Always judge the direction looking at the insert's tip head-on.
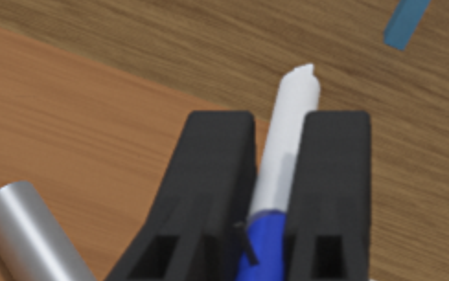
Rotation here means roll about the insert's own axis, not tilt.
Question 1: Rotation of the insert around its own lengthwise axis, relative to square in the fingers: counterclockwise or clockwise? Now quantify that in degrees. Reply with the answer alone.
clockwise, 17.6°
